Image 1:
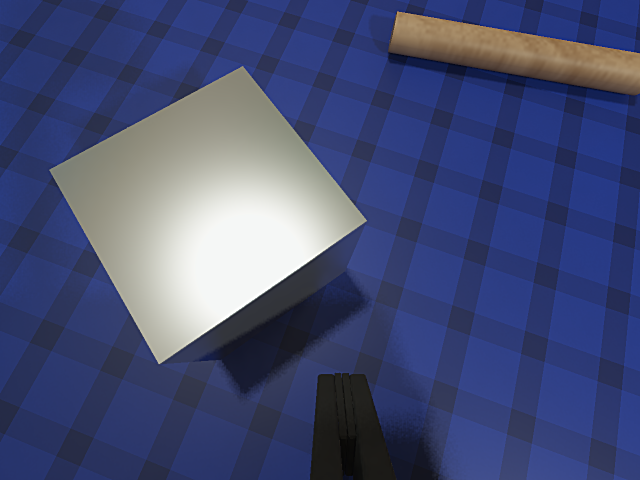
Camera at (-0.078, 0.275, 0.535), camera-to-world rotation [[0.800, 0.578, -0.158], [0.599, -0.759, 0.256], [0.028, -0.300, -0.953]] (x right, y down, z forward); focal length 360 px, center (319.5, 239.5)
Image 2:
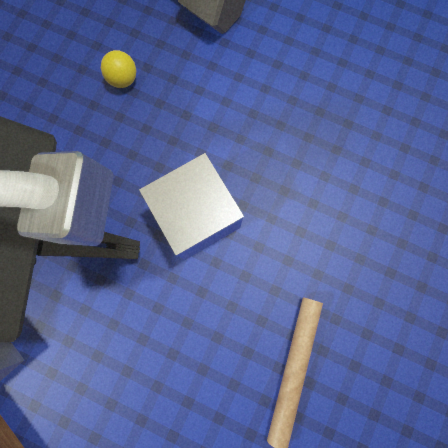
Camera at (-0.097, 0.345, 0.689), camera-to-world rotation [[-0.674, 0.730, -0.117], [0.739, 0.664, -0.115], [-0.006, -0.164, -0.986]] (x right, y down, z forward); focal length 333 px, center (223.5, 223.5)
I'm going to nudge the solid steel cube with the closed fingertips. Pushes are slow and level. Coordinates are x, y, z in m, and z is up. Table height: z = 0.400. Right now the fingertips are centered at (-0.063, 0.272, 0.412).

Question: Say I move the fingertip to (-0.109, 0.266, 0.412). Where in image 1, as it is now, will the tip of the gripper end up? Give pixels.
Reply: (219, 317)

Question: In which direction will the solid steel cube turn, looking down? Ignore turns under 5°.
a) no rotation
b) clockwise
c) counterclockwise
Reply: b

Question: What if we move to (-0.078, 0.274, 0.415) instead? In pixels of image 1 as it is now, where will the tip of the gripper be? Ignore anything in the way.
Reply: (307, 357)
